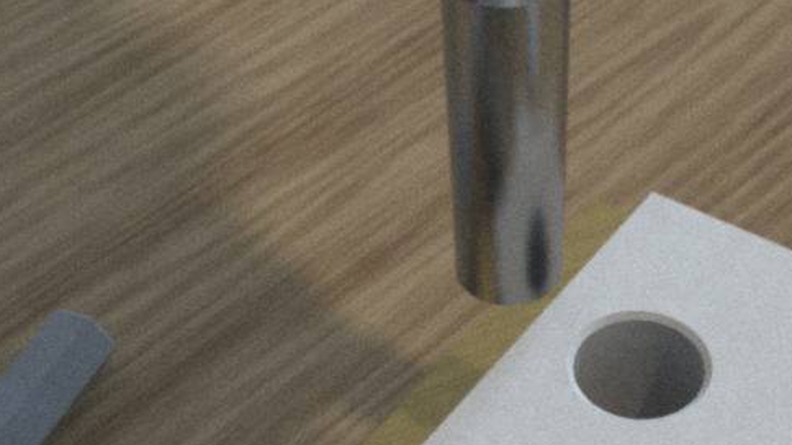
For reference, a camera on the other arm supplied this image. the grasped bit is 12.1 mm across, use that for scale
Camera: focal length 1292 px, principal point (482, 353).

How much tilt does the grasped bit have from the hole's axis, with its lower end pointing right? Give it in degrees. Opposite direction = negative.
-1
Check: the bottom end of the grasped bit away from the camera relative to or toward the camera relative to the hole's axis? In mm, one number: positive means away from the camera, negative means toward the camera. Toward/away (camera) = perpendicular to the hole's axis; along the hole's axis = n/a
10.4
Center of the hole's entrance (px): (639, 363)
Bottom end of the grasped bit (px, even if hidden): (509, 274)
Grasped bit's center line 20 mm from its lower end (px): (507, 134)
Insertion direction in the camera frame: [0.04, 0.66, 0.75]
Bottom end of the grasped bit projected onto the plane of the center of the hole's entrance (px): (509, 292)
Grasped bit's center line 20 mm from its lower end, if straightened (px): (504, 135)
